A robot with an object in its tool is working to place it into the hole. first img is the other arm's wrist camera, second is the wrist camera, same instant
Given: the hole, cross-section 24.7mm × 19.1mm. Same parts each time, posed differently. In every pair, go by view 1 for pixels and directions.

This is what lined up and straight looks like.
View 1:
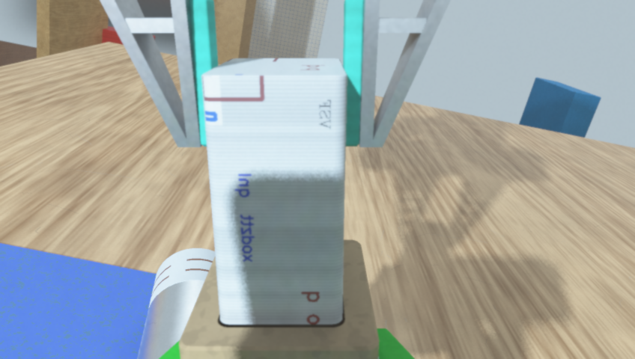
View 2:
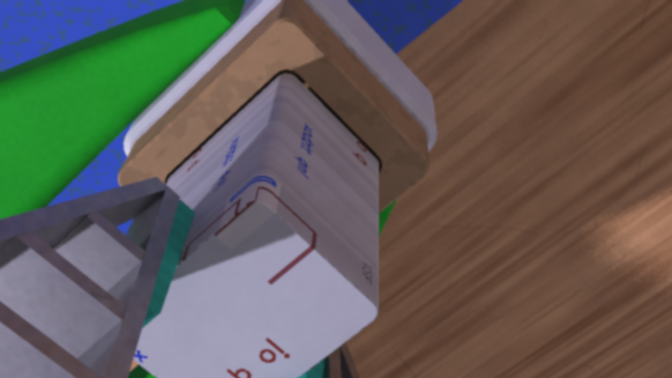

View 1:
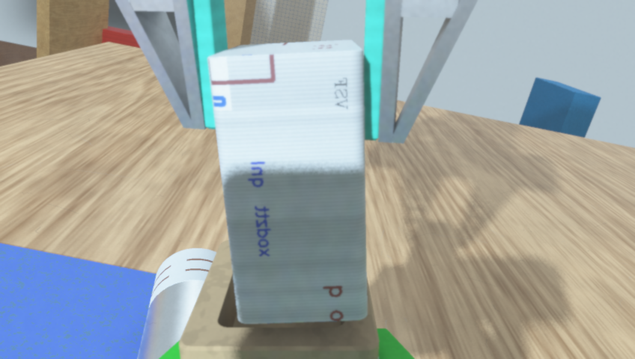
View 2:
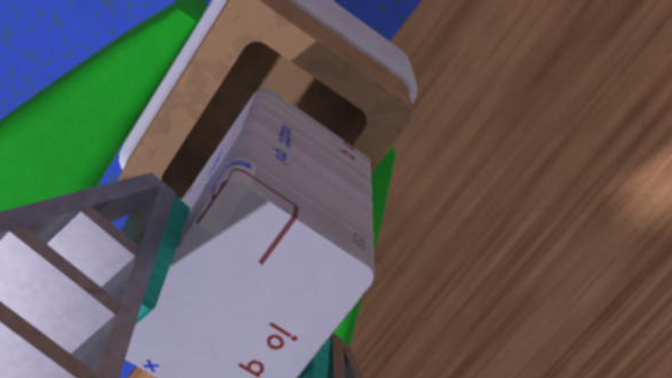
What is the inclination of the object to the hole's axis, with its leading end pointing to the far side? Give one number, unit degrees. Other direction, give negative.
0

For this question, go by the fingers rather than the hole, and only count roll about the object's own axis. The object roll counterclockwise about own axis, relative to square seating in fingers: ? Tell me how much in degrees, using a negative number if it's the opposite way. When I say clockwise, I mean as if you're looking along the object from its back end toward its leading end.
11

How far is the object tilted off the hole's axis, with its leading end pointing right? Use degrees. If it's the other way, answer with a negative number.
3

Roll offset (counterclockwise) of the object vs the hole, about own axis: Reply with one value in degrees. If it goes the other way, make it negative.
-1

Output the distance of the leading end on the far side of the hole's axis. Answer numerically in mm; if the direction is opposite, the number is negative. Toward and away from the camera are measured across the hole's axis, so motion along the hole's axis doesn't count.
-3.7
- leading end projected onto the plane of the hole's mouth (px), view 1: [305, 294]

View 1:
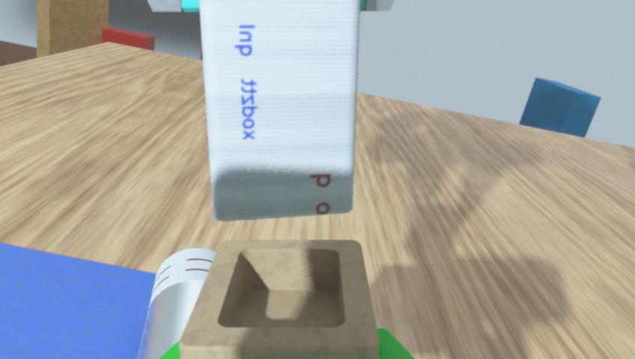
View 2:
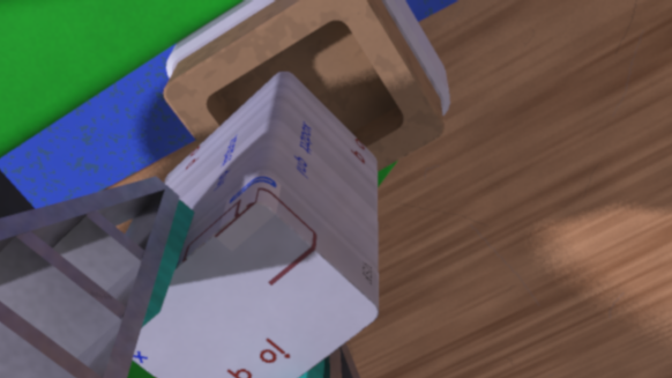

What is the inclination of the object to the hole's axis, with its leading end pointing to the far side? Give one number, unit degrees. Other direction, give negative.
0

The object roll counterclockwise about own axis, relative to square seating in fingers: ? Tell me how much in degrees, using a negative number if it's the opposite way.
0

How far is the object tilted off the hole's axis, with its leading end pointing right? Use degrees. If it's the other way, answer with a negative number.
-1

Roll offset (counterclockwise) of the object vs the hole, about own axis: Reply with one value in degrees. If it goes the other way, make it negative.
11

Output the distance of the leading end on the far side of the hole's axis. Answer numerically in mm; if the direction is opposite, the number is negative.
-3.5
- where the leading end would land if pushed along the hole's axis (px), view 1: [279, 294]

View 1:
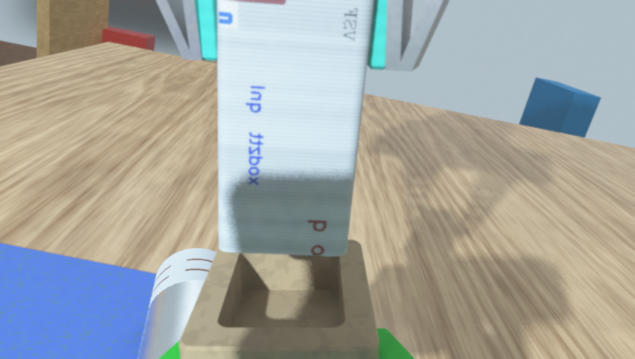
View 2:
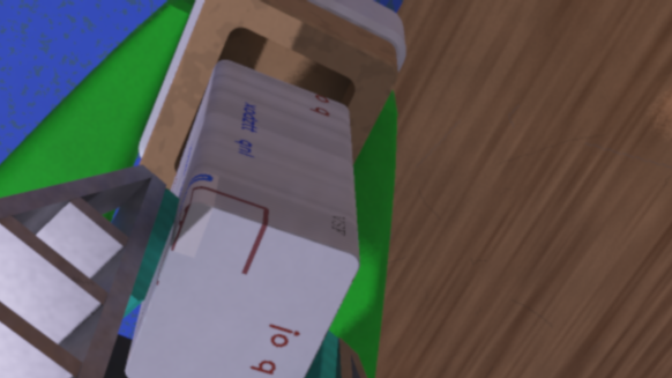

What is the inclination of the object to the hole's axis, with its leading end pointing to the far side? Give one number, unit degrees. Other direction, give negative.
3

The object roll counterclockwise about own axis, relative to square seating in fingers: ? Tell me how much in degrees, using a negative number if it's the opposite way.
24

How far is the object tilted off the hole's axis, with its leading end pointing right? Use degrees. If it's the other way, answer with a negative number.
-4

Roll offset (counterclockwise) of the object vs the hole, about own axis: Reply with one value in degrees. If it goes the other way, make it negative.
3

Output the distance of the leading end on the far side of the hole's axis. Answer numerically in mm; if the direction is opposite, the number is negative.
0.2
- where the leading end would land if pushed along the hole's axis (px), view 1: [285, 282]

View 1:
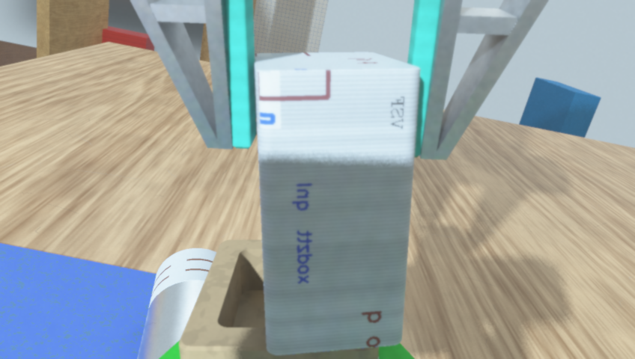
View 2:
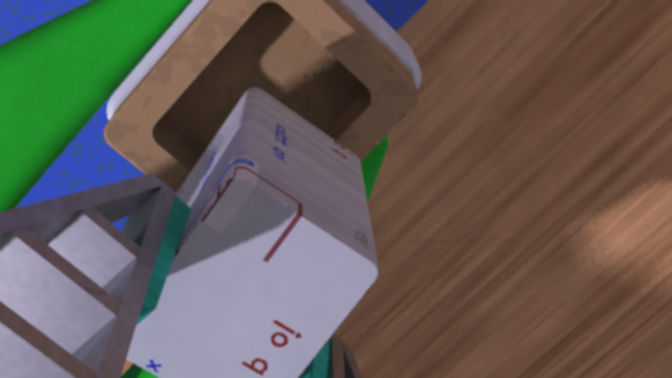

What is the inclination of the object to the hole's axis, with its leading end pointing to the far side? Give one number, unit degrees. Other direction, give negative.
0

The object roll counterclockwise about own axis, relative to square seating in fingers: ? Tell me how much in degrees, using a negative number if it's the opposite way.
11

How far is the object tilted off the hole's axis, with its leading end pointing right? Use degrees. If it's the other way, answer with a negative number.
0

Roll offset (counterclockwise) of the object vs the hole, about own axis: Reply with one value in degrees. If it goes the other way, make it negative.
7

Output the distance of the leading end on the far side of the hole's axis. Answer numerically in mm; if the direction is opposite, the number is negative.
-8.0
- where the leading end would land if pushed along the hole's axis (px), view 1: [324, 309]

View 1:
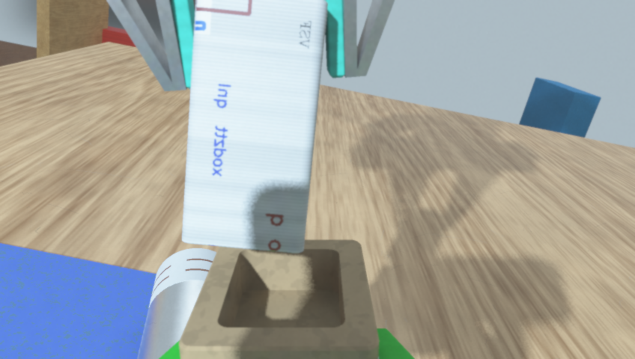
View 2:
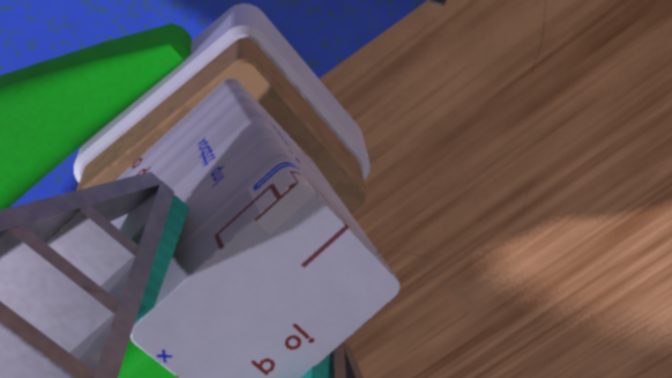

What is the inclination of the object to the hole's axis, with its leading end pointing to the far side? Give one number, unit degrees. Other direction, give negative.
-10

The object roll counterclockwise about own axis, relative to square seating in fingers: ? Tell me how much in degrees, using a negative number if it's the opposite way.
-3

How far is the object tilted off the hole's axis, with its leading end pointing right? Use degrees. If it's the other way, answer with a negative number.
-7

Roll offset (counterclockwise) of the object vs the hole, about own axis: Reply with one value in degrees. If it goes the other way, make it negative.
0

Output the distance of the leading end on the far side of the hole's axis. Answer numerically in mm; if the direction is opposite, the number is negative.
4.1
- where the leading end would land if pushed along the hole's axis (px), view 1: [253, 272]
